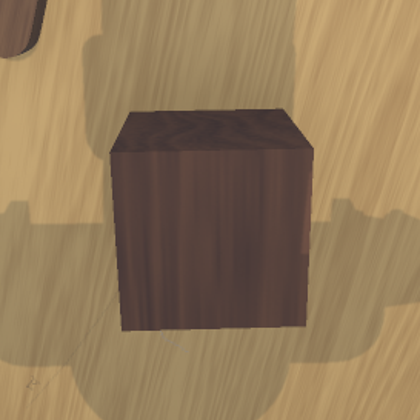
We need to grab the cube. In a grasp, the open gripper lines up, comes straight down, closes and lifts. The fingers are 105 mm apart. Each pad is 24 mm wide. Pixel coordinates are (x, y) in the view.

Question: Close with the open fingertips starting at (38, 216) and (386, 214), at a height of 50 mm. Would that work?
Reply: Yes
